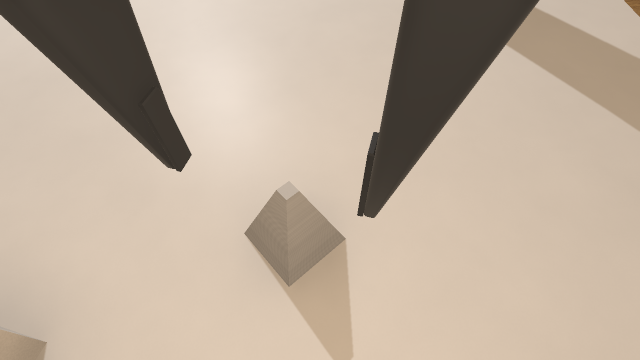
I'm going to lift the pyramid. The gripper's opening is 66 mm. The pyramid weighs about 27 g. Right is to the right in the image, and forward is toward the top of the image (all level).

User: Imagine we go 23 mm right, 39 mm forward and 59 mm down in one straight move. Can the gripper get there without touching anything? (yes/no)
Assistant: yes
